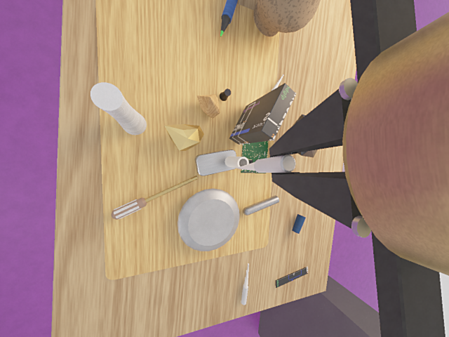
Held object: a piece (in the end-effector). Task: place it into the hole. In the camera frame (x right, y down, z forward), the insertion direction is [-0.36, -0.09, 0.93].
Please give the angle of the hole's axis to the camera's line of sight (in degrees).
27.8 degrees
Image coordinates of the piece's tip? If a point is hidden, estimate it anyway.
(238, 167)
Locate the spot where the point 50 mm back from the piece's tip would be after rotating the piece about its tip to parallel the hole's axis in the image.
(267, 173)
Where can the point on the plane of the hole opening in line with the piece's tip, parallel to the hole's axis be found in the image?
(224, 165)
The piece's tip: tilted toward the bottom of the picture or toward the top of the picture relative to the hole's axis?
Down
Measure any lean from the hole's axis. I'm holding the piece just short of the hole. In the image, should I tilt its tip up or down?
Up
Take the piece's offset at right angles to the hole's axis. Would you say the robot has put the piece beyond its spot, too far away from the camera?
No
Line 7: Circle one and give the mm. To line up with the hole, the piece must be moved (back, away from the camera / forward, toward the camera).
Back, away from the camera, 27.7 mm
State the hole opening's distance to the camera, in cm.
21.9 cm
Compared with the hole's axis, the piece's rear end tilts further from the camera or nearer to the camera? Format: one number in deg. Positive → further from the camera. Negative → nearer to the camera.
-6.4
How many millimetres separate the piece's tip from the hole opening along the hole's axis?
Hard to tell at this size: probably 41 to 63 mm. A closer look would help.
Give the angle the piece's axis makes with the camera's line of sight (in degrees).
20.6 degrees
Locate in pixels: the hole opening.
(243, 163)
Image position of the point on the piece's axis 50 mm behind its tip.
(262, 165)
